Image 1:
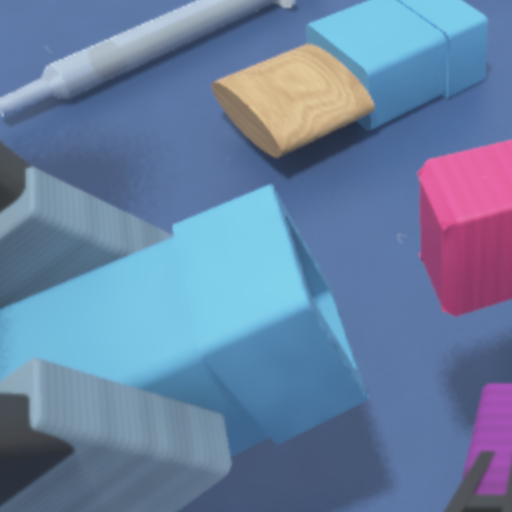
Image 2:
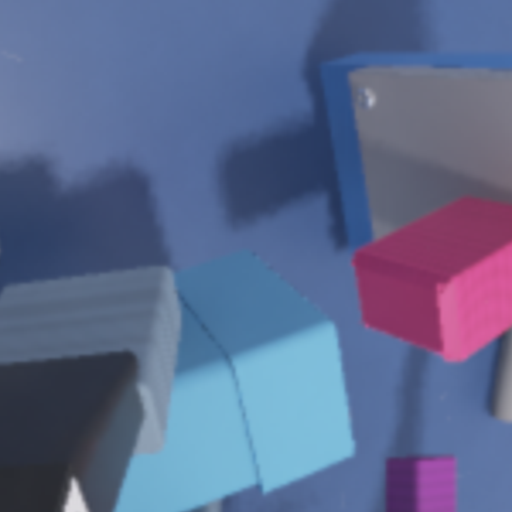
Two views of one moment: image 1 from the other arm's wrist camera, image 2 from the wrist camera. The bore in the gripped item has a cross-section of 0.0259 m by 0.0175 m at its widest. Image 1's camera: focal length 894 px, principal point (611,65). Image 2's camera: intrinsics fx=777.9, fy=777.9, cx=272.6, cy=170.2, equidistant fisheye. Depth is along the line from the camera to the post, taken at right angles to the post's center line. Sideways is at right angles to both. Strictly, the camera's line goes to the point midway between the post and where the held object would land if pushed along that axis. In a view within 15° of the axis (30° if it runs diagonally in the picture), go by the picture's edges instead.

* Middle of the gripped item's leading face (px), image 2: (297,346)
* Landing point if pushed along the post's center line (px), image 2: (378,302)
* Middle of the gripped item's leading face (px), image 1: (321,294)
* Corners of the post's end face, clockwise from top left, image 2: (349,259), (442,287), (449,361), (359,327)
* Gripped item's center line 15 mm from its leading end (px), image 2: (212,378)
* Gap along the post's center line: 18 mm

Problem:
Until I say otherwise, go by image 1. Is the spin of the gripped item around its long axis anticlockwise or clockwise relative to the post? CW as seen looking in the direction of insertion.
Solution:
Clockwise
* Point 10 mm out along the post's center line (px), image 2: (355,333)
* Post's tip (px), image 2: (397,308)

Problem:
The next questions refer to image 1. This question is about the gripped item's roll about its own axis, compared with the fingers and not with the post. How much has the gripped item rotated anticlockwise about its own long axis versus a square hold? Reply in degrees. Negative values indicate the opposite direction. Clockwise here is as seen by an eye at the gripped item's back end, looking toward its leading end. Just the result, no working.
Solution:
0
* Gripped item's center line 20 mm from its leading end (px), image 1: (198,350)
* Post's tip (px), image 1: (430,242)
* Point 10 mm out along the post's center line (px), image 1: (371,258)

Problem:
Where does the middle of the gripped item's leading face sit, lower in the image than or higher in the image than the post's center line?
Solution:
Lower

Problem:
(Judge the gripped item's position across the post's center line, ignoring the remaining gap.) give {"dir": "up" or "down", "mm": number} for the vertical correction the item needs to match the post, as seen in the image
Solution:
{"dir": "up", "mm": 3}
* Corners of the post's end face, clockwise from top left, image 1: (417,168), (443,225), (443,314), (419,257)

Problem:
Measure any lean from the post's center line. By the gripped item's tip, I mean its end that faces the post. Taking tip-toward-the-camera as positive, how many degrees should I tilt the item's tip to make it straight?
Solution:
-10 degrees

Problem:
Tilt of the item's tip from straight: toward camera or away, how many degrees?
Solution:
Toward, 10°

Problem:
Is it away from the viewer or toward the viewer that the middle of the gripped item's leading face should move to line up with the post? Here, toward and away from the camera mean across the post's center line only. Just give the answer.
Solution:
Toward

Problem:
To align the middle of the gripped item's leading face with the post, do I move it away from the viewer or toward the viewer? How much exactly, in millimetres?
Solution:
Toward, 4 mm

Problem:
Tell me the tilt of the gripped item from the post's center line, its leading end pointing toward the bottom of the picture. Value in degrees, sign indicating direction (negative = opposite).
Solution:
-9

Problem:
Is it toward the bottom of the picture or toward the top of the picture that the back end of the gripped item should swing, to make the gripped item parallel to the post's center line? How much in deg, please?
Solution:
Up, 9°
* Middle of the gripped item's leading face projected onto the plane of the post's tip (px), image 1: (430,262)

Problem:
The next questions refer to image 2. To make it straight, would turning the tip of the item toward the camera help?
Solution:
No
